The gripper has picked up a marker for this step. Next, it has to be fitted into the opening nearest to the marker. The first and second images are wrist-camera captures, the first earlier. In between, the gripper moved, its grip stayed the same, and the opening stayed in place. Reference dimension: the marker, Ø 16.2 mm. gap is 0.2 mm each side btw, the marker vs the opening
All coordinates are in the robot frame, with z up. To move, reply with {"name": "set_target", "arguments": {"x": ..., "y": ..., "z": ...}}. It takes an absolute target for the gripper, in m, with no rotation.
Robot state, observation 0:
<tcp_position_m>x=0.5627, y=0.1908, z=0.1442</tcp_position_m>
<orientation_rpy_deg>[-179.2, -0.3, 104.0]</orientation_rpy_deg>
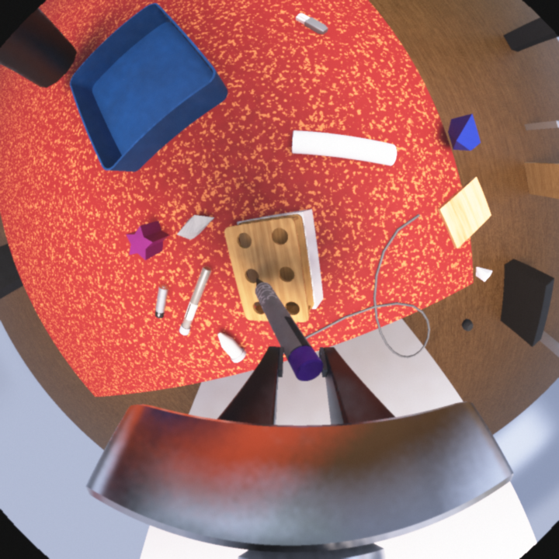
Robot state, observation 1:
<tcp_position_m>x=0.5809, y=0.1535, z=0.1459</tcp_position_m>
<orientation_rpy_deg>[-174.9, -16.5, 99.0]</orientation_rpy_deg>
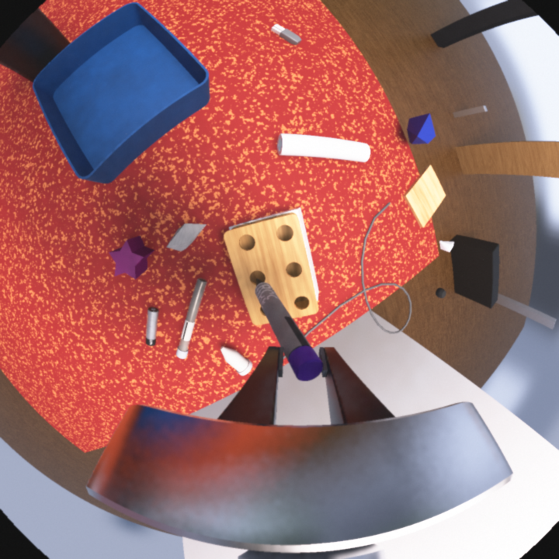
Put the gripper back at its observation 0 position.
{"name": "set_target", "arguments": {"x": 0.5627, "y": 0.1908, "z": 0.1442}}
